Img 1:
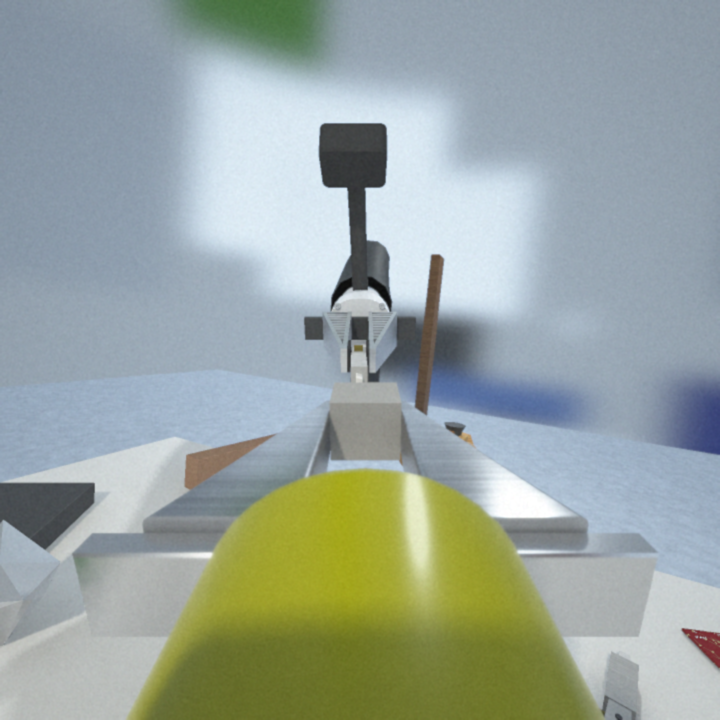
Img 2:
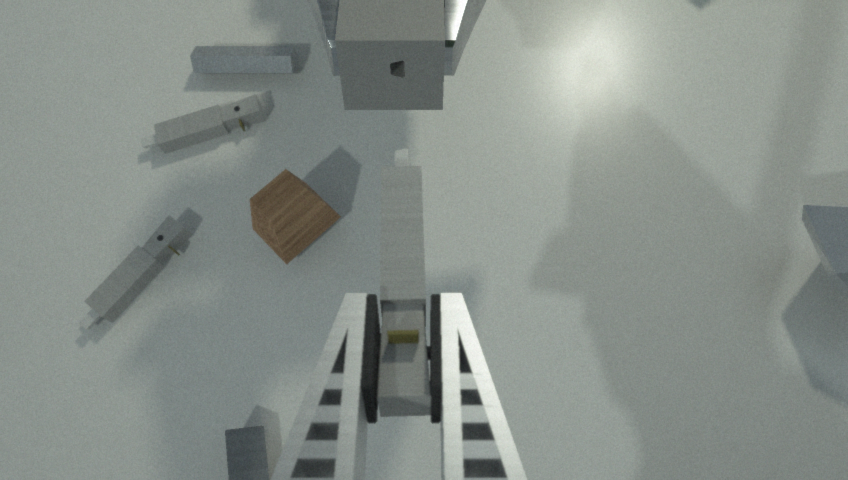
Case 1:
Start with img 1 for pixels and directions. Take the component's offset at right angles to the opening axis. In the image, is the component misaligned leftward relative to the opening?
Yes
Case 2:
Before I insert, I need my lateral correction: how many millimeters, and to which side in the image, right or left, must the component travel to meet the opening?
1.5 mm, right
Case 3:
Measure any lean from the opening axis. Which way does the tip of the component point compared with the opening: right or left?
Right
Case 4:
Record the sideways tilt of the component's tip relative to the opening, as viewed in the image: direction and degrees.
Right, 2°
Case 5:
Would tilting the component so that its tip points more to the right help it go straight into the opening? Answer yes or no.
no
